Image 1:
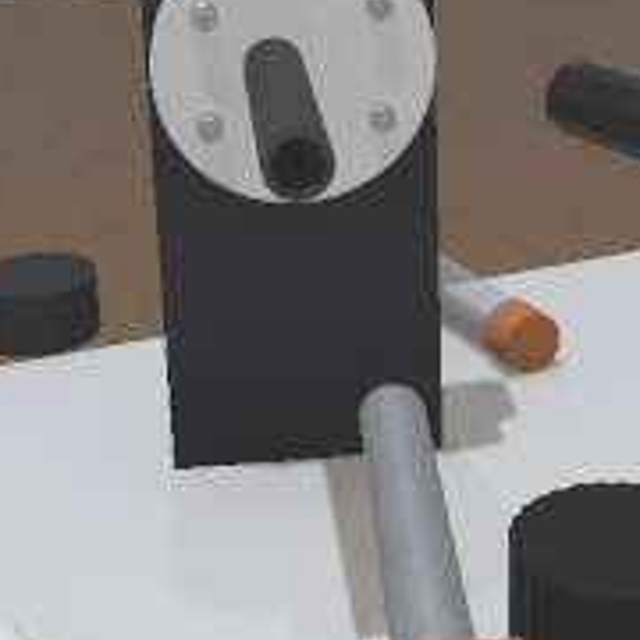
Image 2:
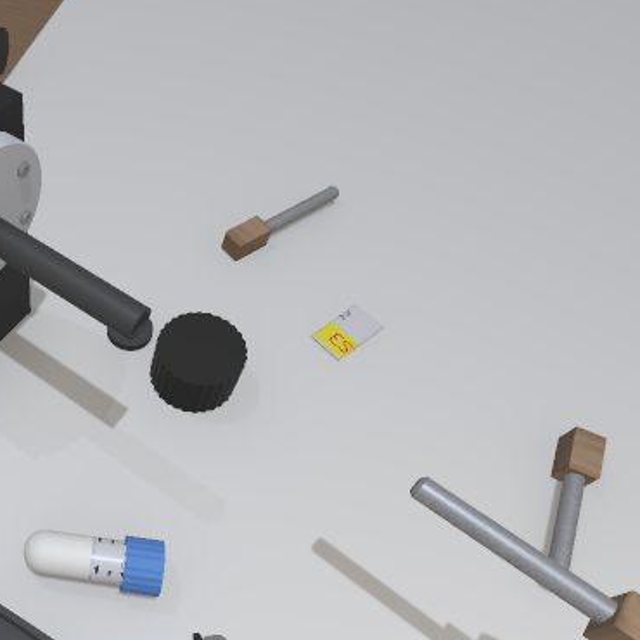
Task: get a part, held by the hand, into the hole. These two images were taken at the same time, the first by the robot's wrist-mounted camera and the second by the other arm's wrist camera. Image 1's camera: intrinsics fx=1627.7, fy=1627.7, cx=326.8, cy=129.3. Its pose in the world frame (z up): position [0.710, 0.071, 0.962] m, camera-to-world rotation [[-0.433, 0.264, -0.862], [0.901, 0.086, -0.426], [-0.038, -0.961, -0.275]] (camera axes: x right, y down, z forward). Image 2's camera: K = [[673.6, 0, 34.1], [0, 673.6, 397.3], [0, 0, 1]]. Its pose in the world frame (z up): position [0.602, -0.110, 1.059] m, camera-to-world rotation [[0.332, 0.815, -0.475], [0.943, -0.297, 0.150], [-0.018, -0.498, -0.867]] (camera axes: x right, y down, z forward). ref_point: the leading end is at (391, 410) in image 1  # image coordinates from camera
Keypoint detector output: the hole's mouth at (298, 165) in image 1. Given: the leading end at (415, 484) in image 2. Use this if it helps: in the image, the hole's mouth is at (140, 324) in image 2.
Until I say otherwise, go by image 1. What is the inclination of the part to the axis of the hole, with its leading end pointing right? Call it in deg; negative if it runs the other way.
3

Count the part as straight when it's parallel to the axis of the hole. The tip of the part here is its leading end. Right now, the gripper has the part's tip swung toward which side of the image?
Right
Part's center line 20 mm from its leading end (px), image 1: (408, 506)
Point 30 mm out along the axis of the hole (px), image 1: (314, 229)
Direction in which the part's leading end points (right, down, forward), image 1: [-0.04, -0.27, 0.96]
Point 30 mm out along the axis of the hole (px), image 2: (222, 376)
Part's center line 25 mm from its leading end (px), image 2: (506, 545)
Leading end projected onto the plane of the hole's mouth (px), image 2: (145, 318)
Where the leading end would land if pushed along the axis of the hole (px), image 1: (318, 163)
